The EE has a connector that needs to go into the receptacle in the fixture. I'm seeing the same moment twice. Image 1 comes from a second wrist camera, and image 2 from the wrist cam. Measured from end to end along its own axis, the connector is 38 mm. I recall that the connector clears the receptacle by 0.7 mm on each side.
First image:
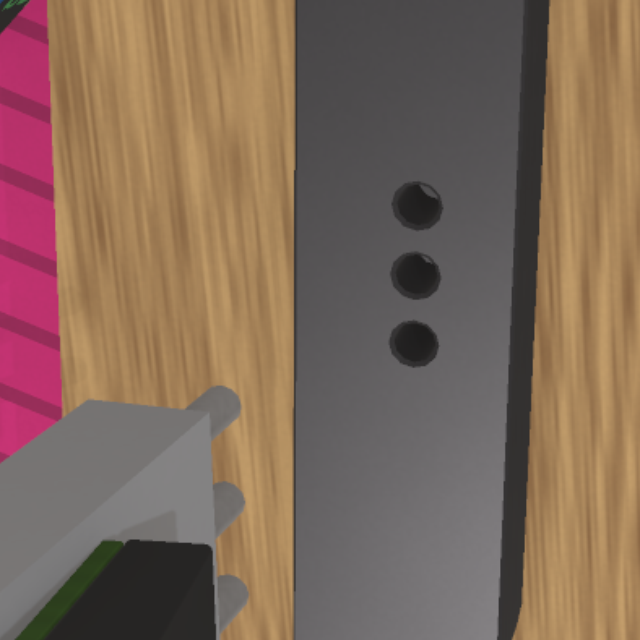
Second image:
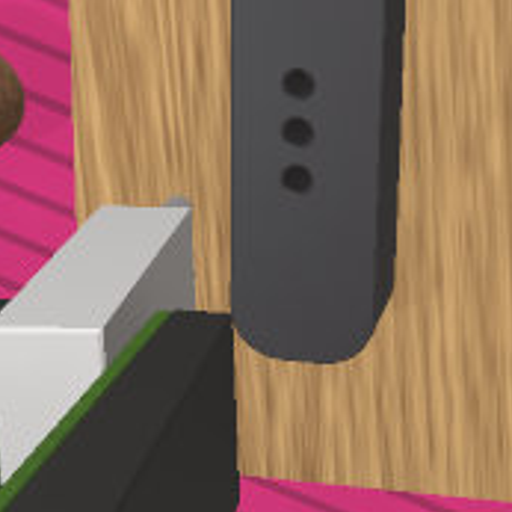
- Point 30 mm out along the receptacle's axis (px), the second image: (233, 197)
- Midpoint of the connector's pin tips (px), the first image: (226, 500)
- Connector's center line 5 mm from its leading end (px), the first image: (196, 529)
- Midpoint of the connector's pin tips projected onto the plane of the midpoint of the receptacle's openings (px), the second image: (312, 134)
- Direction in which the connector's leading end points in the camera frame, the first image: [0.17, -0.26, 0.95]
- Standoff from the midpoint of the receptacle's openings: 55 mm
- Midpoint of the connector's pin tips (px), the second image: (181, 274)
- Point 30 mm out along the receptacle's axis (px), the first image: (342, 380)
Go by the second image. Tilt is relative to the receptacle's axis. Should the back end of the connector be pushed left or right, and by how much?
Left, 6°
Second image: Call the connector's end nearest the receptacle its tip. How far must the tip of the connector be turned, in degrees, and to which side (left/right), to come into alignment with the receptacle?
6 degrees, right
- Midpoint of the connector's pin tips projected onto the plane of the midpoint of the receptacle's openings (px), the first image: (392, 273)
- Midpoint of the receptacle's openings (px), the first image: (415, 275)
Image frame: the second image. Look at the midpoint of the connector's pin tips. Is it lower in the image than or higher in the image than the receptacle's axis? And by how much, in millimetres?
0 mm
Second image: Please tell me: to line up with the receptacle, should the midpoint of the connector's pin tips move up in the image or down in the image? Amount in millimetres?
0 mm
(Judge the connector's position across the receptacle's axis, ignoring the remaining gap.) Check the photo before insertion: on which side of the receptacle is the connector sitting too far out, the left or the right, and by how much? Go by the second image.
The right, 3 mm
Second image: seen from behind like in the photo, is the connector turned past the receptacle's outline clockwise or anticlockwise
anticlockwise
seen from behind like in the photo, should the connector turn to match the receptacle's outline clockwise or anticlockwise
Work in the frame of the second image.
clockwise
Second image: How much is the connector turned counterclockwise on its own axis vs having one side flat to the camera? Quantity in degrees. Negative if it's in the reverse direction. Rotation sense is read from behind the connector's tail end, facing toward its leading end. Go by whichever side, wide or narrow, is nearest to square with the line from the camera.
32
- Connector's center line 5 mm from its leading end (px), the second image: (169, 293)
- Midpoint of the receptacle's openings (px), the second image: (297, 133)
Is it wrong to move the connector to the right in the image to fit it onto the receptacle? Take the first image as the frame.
No
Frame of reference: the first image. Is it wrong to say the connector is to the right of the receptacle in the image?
Yes
